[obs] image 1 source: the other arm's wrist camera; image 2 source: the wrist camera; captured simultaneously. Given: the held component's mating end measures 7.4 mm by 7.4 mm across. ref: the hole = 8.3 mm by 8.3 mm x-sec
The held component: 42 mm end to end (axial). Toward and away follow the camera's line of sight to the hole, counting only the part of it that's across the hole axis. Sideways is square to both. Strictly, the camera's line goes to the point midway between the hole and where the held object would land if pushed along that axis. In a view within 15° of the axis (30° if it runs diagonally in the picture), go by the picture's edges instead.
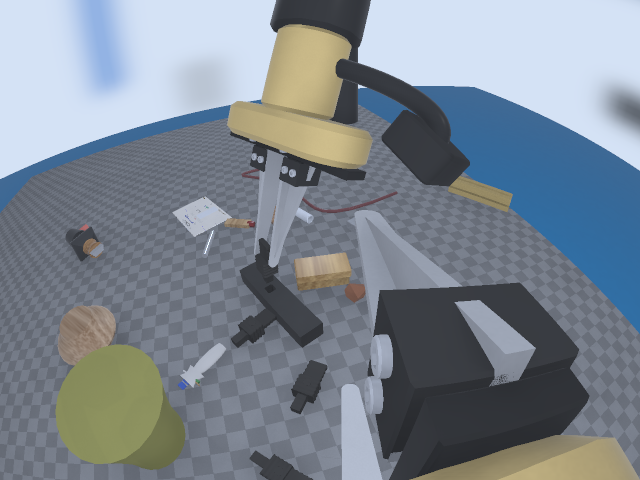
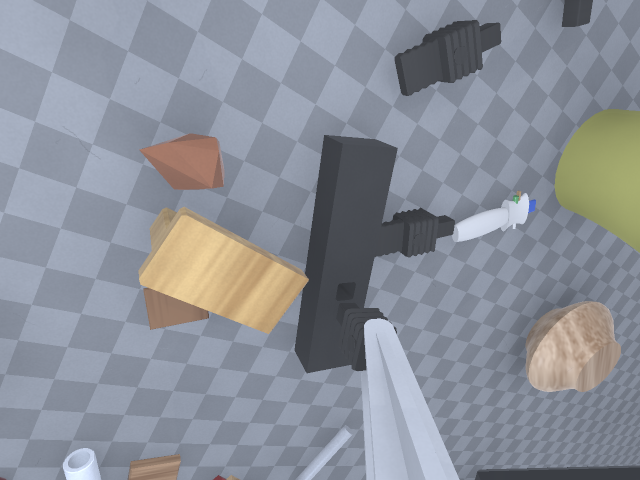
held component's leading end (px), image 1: (268,279)
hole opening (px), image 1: (270,288)
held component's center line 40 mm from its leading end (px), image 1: (264,244)
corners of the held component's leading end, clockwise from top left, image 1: (262,278), (269,275), (274,280), (266,283)
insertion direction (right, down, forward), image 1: [0.05, 0.78, 0.63]
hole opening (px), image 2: (345,291)
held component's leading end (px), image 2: (345,310)
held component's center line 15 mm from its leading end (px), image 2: (361,332)
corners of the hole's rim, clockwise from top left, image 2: (338,283), (356,281), (353,299), (335,301)
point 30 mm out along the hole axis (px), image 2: (384,336)
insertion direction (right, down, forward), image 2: [-0.40, -0.42, 0.81]
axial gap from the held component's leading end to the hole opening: 6.2 mm
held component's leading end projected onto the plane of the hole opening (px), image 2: (339,302)
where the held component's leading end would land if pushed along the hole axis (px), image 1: (269,284)
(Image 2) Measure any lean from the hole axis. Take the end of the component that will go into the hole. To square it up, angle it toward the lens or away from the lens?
Toward the lens
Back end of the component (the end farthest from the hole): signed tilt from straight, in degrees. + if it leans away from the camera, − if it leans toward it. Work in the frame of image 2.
-4.4°
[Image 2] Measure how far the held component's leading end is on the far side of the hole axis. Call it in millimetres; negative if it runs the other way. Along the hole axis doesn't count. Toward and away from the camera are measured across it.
2.1
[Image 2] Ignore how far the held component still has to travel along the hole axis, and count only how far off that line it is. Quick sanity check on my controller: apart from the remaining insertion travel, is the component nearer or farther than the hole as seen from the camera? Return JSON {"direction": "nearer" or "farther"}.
{"direction": "farther"}
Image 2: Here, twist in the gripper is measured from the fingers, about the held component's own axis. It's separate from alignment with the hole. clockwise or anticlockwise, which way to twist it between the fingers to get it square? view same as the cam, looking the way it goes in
anticlockwise
